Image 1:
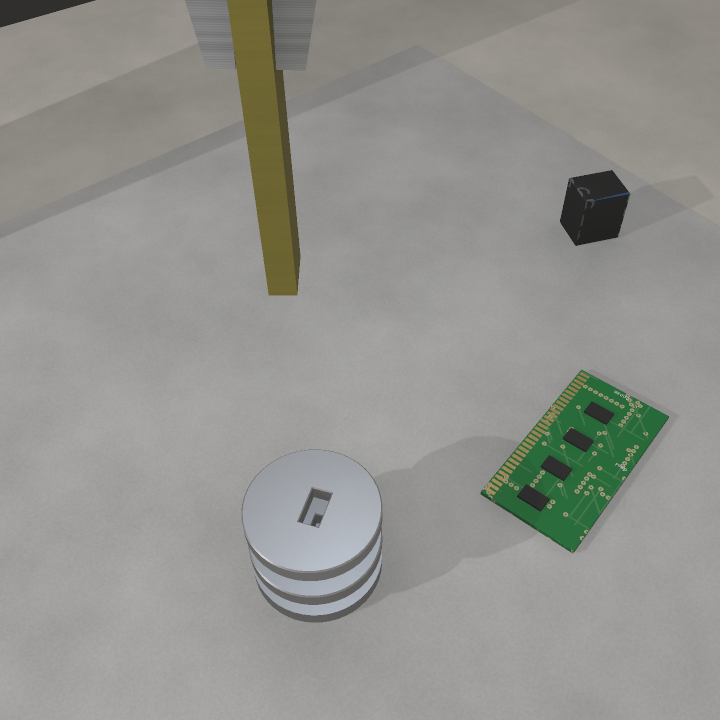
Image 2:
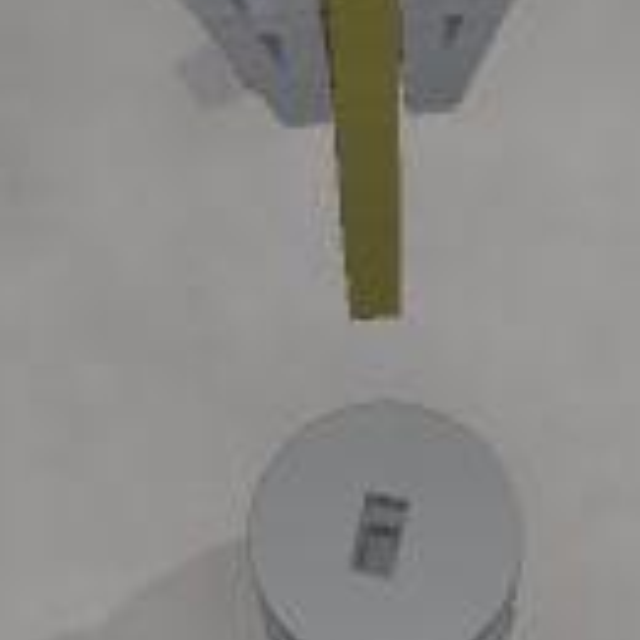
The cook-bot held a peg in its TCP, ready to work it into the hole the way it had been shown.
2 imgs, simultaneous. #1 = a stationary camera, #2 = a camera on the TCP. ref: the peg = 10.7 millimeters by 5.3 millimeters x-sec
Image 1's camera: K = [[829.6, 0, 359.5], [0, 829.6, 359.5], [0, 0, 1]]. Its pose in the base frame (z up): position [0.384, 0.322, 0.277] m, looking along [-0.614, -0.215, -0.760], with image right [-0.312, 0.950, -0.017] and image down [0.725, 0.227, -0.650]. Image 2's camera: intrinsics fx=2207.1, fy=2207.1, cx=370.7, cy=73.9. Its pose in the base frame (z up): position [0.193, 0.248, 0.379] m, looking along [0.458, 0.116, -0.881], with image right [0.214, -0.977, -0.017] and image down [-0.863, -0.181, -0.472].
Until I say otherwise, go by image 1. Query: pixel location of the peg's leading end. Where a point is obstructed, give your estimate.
(285, 278)
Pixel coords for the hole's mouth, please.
(315, 506)
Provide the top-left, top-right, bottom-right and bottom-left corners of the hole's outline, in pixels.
(312, 487), (331, 492), (318, 526), (298, 521)
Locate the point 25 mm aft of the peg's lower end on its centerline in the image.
(272, 169)
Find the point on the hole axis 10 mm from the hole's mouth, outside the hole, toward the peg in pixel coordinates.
(313, 487)
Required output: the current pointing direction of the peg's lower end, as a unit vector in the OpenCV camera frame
[0.02, 0.65, 0.76]
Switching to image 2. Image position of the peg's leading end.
(371, 273)
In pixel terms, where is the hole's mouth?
(378, 534)
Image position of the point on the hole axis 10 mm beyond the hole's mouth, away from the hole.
(377, 512)
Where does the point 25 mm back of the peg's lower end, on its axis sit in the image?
(366, 168)
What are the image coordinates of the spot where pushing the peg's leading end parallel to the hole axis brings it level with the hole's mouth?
(382, 521)
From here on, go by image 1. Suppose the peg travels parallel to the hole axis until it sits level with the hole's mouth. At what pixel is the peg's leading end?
(312, 512)
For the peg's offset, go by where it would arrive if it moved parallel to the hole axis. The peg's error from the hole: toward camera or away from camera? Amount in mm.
Toward camera, 1.7 mm.
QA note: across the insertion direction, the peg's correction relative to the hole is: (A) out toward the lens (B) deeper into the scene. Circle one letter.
B
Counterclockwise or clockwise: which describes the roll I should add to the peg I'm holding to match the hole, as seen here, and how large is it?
Clockwise, 18°.
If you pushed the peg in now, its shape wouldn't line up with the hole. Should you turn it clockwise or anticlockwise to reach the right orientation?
Turn it clockwise.
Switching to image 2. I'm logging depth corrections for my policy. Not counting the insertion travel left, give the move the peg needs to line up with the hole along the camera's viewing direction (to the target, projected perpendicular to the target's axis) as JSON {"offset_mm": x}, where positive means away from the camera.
{"offset_mm": -1.8}
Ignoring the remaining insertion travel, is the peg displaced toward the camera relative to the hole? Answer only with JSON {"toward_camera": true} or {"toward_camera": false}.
{"toward_camera": false}
